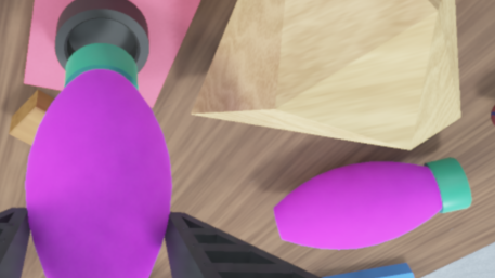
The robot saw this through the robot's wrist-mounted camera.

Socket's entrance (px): [102, 50]
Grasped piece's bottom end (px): [101, 71]
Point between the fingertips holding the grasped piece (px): [98, 222]
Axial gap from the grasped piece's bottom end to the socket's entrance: 10.5 mm
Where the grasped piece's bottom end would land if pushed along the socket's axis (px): [102, 51]
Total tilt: 0°
